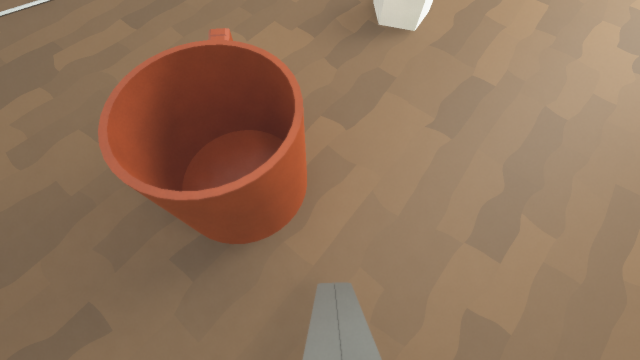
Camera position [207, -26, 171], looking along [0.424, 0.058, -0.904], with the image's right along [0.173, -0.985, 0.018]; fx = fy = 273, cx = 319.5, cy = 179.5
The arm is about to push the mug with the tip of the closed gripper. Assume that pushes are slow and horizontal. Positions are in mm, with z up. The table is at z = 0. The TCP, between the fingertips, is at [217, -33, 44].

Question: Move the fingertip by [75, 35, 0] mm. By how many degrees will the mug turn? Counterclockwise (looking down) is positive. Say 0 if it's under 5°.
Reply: 24

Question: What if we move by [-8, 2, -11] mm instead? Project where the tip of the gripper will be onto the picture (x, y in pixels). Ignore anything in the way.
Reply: [324, 304]
